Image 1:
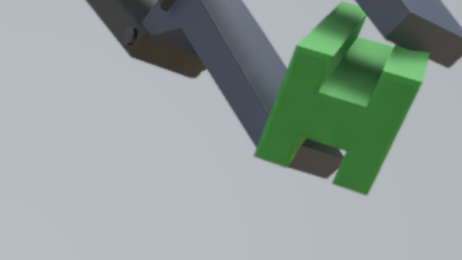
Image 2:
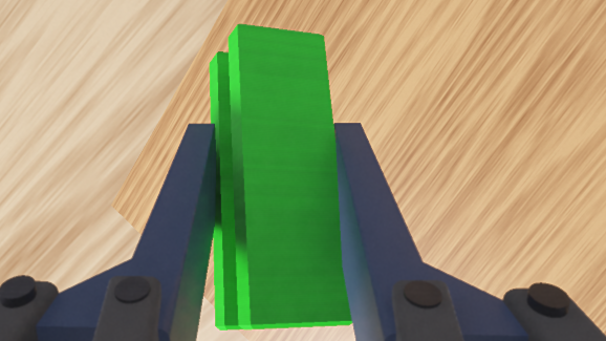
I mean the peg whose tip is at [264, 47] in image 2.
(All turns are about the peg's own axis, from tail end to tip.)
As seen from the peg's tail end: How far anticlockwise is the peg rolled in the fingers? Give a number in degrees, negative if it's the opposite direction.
-23

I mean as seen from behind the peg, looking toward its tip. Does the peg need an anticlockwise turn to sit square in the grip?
Yes

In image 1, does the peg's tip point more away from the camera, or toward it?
Toward

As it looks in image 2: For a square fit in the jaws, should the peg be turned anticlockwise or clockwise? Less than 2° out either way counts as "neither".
Anticlockwise

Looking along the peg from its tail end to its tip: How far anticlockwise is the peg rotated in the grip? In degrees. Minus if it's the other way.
-23
